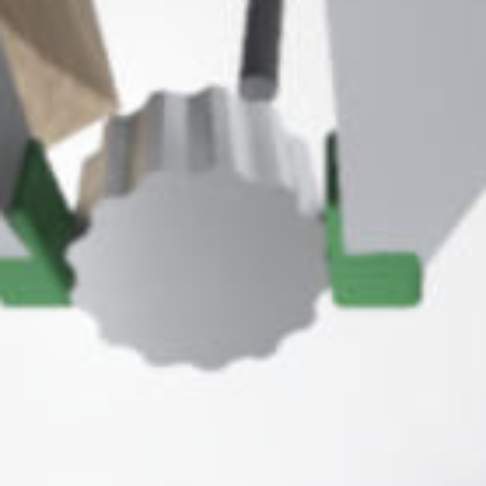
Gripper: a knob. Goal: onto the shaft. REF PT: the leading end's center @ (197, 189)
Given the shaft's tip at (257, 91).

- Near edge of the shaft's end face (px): (259, 77)
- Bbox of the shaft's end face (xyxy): [236, 77, 278, 106]
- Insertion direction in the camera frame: [0.01, -0.82, 0.57]
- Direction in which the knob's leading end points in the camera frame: [-0.15, -0.61, 0.78]
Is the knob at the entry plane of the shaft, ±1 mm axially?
No
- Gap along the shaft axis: 16.2 mm
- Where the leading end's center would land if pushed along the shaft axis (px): (209, 96)
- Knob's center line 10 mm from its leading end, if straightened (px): (189, 255)
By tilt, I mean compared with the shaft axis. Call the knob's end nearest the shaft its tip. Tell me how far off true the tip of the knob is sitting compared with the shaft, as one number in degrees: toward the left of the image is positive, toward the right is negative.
6°
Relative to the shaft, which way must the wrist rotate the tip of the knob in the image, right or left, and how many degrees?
Right, 6 degrees
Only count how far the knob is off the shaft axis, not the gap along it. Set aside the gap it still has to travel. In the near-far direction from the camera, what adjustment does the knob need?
Move it nearer the camera.
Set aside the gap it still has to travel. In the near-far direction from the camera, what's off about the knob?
It's too far from the camera.
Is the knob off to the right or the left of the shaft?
It's off to the left.
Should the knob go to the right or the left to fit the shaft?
It should go to the right.
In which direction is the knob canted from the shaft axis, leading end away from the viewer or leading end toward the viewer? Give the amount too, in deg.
19 deg away
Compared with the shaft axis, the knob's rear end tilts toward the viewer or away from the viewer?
Toward
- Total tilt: 20 deg
